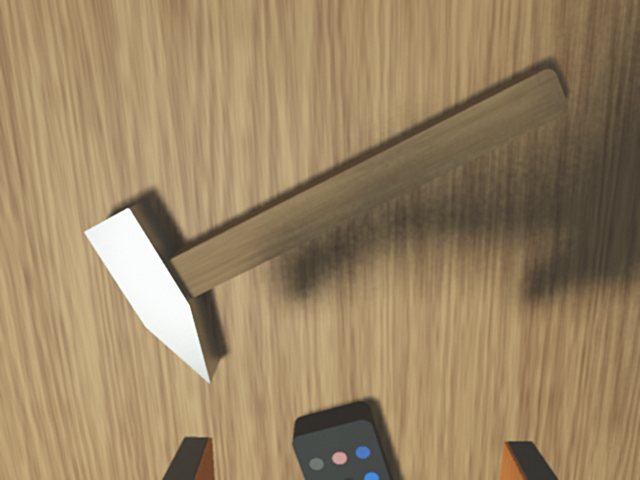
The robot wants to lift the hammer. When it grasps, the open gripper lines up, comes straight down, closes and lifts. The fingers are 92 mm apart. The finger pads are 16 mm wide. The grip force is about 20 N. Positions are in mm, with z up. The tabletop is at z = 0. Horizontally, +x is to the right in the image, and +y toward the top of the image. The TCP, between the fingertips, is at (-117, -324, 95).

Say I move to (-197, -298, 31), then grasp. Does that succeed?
No.

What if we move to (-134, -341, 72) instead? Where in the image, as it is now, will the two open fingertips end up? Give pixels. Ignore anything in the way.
(182, 455) and (429, 459)

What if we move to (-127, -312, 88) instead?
(184, 410) and (464, 413)

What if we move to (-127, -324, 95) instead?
(182, 458) and (469, 462)

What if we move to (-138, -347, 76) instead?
(170, 474) and (419, 478)
